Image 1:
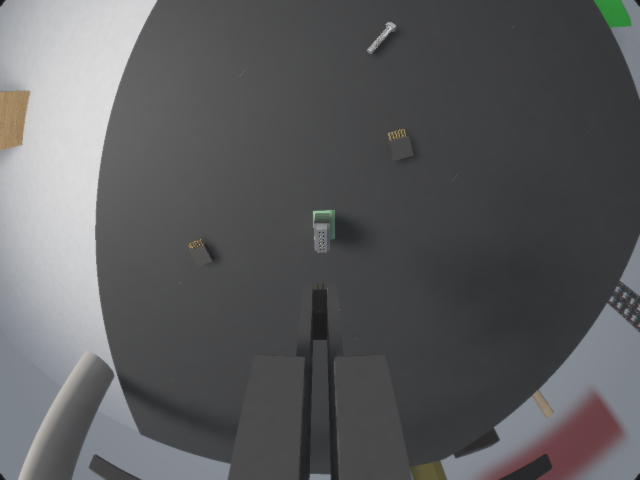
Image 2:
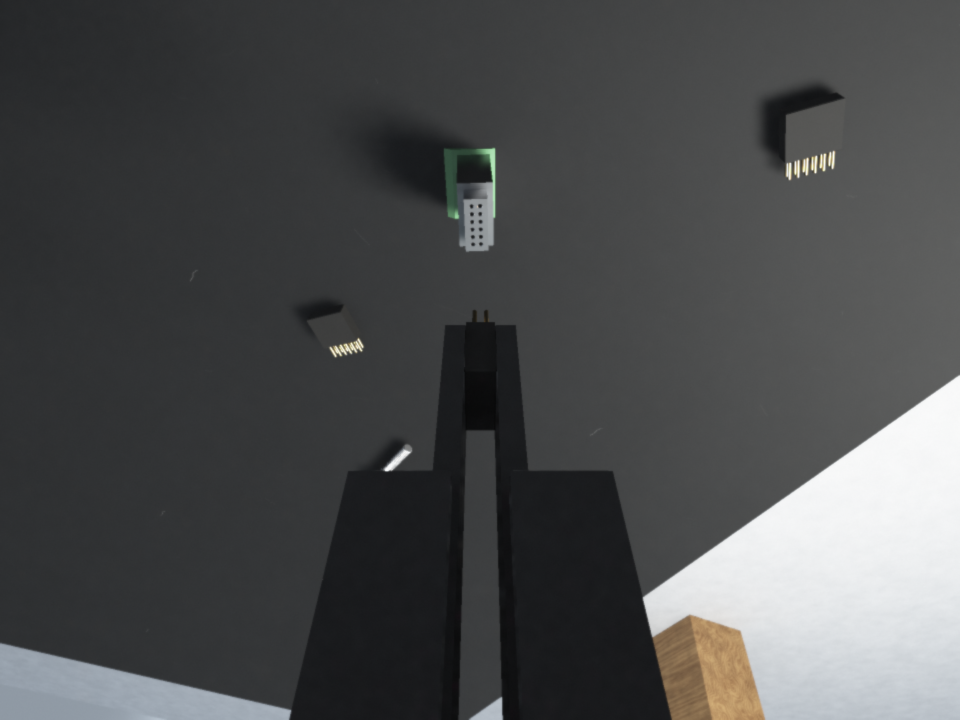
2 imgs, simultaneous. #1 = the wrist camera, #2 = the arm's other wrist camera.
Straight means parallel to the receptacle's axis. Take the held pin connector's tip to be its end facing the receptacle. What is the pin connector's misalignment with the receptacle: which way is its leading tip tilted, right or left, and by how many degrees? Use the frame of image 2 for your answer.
Right, 2 degrees
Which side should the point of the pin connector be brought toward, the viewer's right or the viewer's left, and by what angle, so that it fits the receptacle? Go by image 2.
The viewer's left, 2°
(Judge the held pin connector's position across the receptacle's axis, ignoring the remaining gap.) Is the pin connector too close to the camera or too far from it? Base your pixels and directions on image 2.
Too close
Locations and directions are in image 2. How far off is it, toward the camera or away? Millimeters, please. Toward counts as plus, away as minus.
+2.1 mm
